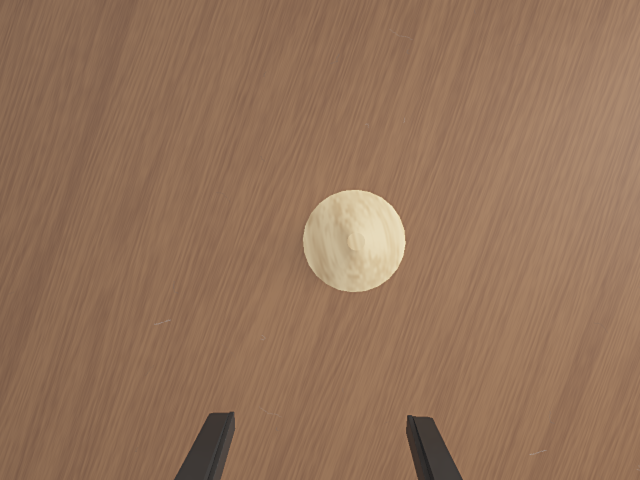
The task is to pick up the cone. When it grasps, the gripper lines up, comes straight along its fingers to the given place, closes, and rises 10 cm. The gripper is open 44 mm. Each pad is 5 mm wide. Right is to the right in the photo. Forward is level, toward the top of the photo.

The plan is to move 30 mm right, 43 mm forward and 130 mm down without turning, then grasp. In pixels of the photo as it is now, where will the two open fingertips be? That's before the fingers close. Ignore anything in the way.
(337, 242) and (416, 243)

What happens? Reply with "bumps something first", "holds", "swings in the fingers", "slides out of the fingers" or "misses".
bumps something first

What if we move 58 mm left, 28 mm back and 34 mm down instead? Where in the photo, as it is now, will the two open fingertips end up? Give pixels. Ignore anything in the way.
(86, 459) and (216, 462)

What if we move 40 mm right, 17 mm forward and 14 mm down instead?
(384, 340) and (537, 343)

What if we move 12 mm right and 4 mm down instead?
(283, 414) and (449, 417)

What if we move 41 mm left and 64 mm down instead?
(165, 351) and (273, 353)

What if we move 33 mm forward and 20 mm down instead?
(248, 284) and (394, 286)

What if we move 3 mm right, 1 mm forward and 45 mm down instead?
(269, 362) and (391, 365)

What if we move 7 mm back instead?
(235, 446) and (406, 450)
